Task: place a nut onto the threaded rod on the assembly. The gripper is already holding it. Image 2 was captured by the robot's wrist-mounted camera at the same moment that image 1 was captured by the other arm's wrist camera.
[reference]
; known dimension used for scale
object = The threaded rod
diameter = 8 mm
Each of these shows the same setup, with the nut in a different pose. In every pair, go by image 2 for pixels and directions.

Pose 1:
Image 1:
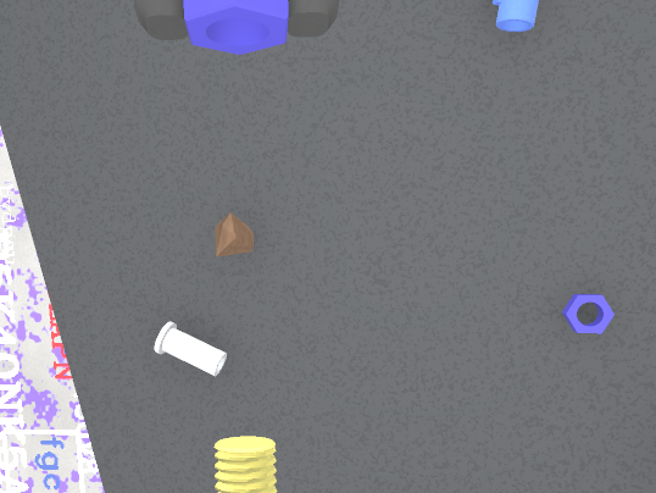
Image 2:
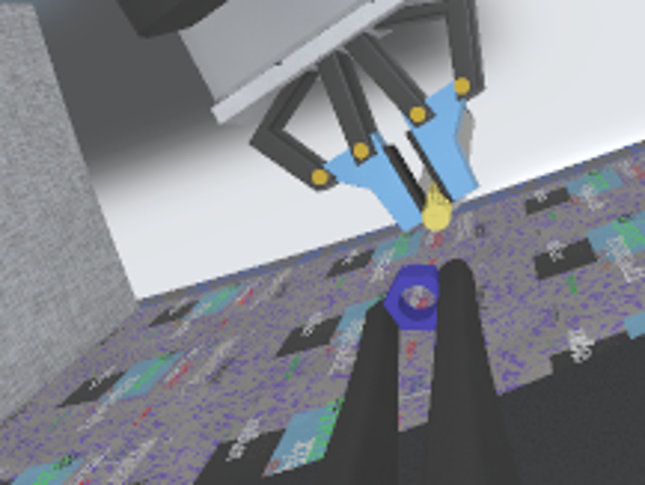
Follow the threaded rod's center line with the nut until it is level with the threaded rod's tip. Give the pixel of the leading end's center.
[435, 218]

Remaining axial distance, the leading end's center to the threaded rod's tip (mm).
52.4 mm

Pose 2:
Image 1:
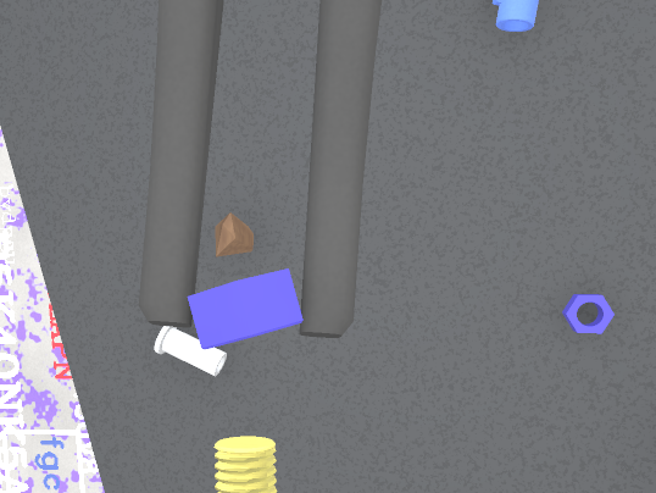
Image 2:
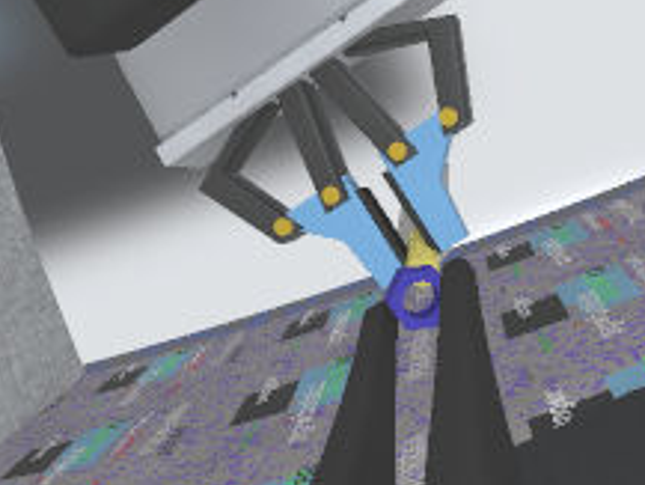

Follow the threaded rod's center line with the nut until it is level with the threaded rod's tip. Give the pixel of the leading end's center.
[417, 275]

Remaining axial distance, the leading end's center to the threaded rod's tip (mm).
13.5 mm
